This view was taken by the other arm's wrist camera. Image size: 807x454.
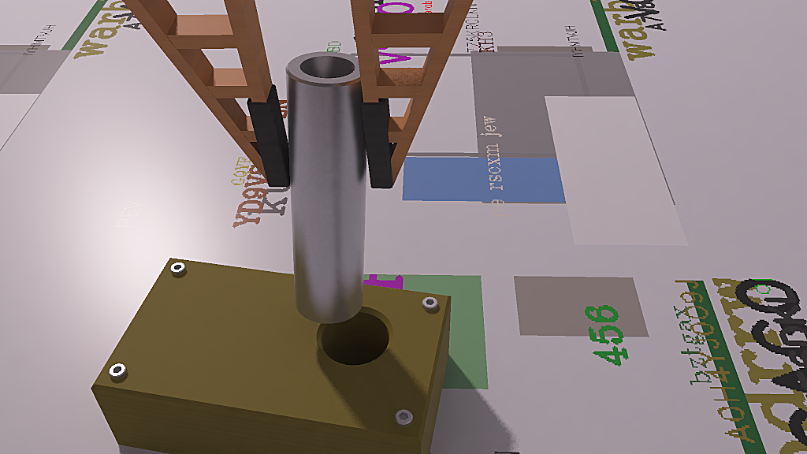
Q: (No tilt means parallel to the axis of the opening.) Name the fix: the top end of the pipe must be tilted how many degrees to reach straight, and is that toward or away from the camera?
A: 6 degrees toward the camera

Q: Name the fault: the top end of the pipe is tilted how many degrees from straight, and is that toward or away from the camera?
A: 6 degrees away from the camera

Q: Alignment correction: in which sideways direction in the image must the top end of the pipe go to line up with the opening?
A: Left

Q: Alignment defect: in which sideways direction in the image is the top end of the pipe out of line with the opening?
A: Right

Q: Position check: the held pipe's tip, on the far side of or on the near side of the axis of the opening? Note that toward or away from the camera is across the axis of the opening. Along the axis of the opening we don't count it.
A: Far side

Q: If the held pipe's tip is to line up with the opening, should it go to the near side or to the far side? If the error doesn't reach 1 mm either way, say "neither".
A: Near side

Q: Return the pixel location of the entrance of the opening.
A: (355, 334)

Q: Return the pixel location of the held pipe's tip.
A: (329, 300)

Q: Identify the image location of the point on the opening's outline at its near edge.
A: (358, 362)

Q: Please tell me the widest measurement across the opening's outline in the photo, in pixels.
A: 68 px

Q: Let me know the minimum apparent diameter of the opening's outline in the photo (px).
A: 53 px

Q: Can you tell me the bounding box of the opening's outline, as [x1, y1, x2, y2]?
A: [321, 309, 389, 362]

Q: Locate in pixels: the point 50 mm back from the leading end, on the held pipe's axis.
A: (328, 141)

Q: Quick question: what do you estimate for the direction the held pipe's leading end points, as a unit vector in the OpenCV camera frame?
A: [-0.05, 0.81, 0.58]

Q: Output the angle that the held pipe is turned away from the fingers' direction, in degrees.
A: 13°

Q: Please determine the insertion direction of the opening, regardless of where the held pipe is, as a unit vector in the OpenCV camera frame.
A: [0.01, 0.74, 0.67]

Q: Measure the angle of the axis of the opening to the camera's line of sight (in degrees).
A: 40°

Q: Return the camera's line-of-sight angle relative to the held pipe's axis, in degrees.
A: 49°

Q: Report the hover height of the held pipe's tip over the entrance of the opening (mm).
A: 9.3 mm

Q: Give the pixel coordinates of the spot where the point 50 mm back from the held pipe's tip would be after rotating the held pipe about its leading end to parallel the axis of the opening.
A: (312, 155)

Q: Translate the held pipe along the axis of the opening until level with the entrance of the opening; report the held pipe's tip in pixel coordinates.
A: (331, 322)
